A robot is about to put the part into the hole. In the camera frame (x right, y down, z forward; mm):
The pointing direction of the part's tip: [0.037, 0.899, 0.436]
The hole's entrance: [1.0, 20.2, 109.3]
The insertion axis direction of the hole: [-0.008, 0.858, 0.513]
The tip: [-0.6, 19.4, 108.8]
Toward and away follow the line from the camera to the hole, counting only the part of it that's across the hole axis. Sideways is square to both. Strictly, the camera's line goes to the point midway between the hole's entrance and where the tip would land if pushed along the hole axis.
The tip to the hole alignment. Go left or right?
Right
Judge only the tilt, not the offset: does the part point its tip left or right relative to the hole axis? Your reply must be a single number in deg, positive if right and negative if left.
3
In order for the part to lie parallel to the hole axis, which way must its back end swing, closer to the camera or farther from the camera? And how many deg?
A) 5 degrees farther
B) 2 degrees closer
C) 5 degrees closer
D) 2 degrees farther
C
